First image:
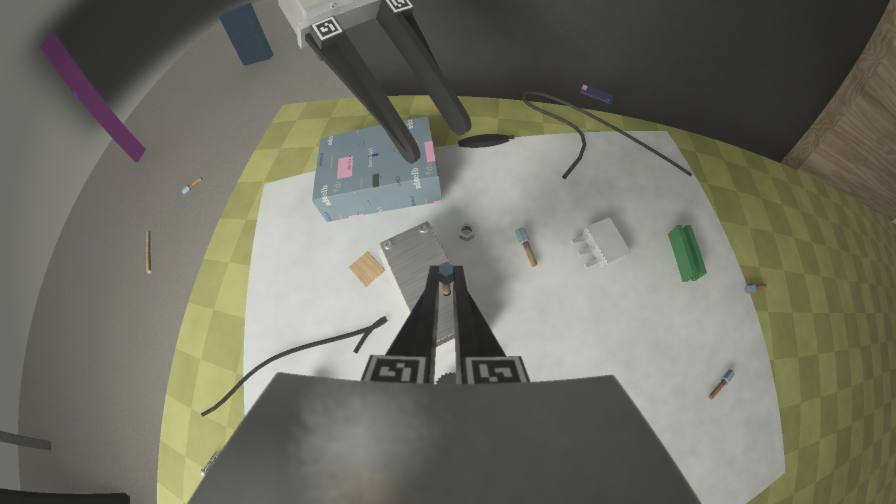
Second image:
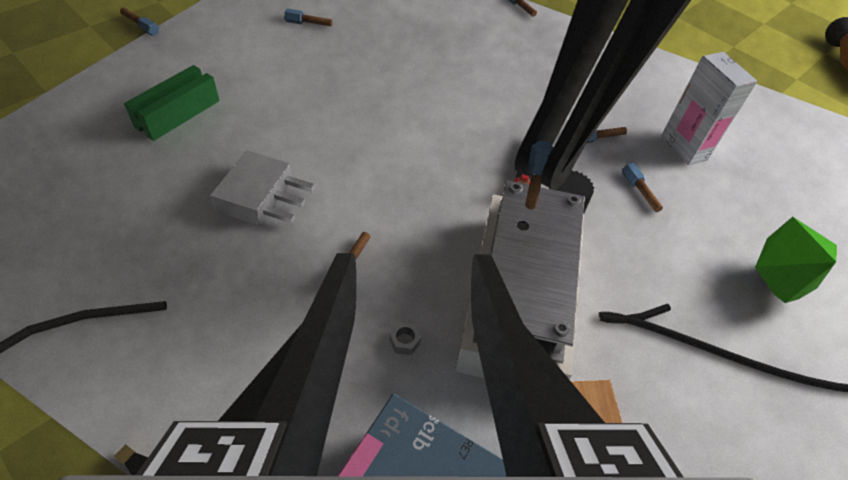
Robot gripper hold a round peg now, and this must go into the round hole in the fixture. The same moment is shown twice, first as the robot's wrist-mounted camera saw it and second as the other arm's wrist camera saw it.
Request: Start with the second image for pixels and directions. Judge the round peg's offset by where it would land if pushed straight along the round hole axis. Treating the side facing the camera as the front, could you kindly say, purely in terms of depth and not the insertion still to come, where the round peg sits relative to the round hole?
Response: Behind it
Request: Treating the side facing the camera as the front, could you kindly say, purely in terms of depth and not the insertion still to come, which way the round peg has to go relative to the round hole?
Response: Toward the front
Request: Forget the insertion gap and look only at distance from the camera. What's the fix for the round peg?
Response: Move it toward the camera.
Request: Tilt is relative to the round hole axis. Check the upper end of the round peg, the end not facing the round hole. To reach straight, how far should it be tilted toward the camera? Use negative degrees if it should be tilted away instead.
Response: 2°
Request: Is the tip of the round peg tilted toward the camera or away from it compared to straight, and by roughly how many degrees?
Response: Toward the camera, 2°
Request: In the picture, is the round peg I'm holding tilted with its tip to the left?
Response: No
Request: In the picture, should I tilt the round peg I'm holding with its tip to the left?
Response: Yes
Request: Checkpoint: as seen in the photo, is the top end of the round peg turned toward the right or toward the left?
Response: left
